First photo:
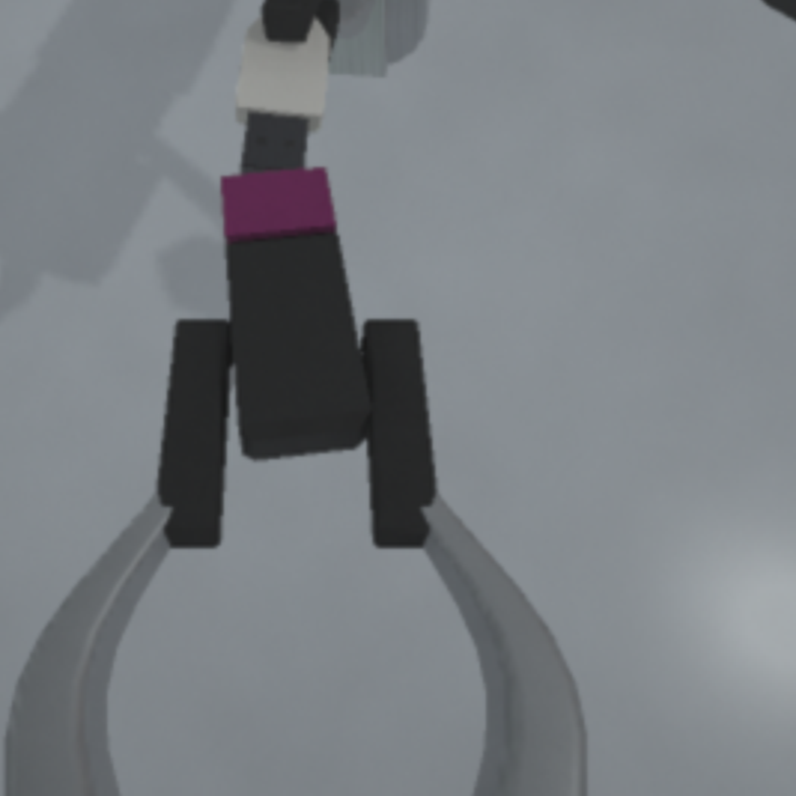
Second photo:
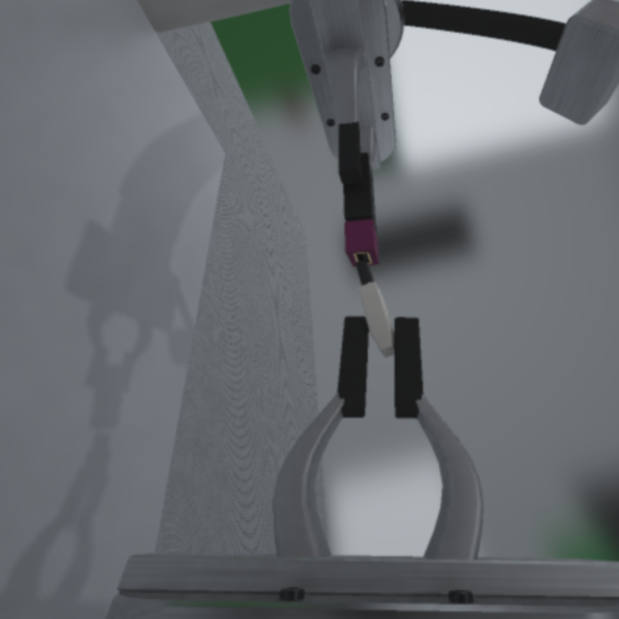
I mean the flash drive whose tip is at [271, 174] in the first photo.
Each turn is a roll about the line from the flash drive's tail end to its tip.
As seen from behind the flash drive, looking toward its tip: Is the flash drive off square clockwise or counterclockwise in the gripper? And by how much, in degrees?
counterclockwise, 11.2 degrees

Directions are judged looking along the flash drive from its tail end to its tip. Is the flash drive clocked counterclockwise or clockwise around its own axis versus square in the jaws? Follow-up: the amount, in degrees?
counterclockwise, 11.2 degrees
